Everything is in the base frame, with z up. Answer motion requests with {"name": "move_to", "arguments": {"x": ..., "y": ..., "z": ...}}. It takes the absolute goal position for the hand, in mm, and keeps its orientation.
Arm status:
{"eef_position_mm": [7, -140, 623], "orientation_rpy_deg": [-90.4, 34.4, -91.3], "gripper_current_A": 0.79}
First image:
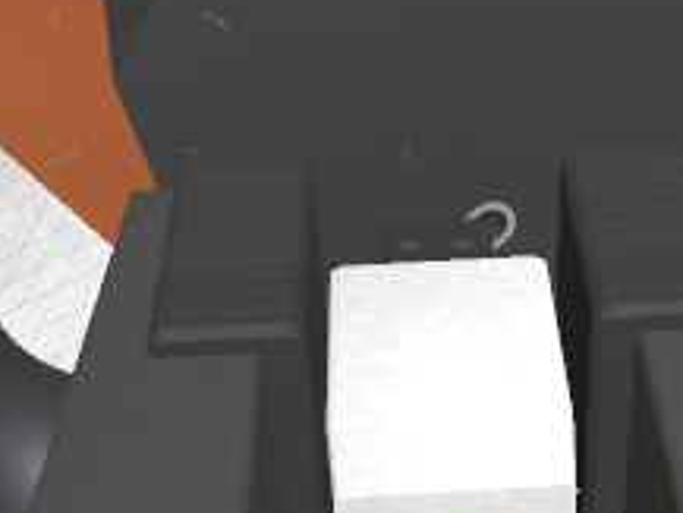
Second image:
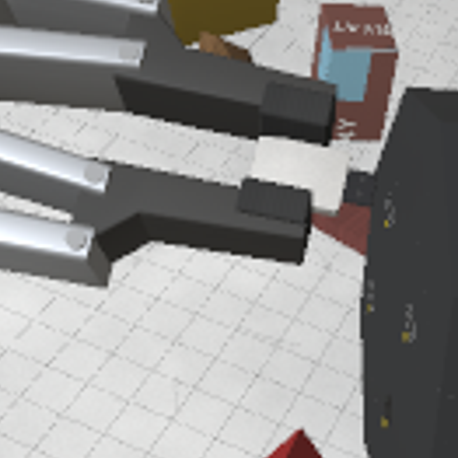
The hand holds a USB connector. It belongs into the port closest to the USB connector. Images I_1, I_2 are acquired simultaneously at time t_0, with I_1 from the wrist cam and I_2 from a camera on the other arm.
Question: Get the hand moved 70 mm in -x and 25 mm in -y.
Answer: {"name": "move_to", "arguments": {"x": -63, "y": -165, "z": 623}}
